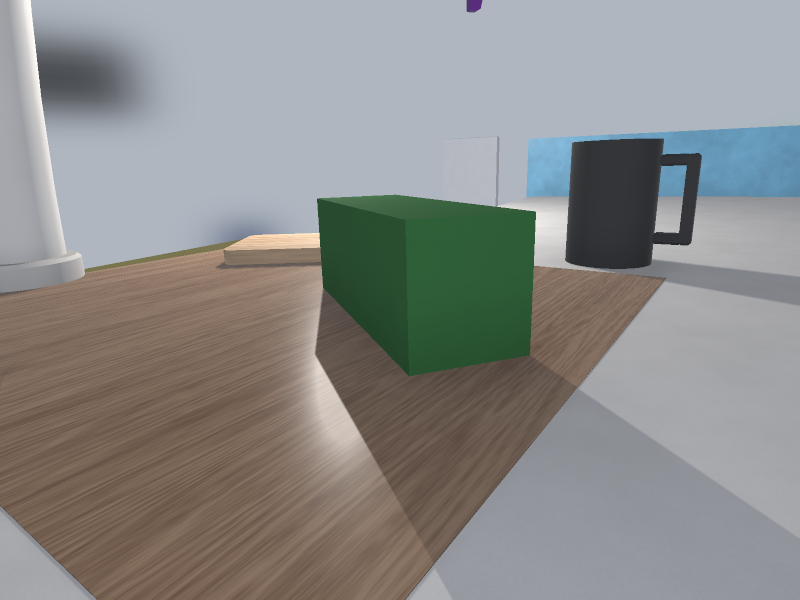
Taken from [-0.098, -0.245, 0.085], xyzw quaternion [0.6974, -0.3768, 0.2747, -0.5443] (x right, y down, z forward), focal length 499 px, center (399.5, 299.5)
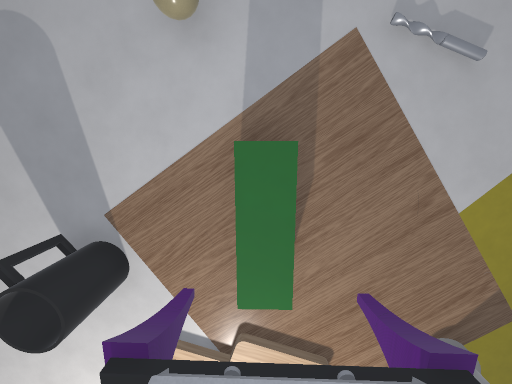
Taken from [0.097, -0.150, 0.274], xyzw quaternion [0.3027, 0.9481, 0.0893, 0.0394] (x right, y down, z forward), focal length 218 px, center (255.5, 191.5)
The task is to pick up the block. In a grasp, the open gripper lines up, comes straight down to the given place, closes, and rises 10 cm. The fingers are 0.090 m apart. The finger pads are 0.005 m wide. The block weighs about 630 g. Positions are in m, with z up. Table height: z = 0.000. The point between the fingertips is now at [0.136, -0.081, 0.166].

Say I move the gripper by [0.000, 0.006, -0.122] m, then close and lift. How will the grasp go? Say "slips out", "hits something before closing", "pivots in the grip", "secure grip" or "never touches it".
secure grip

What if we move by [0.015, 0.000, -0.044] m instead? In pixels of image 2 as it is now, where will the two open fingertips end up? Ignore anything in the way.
[196, 264] and [314, 268]

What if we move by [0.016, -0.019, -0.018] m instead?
[165, 264] and [307, 268]

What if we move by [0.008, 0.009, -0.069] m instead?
[217, 253] and [320, 256]

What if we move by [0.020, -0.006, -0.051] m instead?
[189, 258] and [302, 261]

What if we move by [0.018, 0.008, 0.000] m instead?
[179, 318] and [336, 323]

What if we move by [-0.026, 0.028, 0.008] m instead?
[261, 314] and [435, 320]

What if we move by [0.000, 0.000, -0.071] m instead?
[218, 239] and [321, 242]

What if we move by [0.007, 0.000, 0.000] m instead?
[184, 298] and [345, 303]
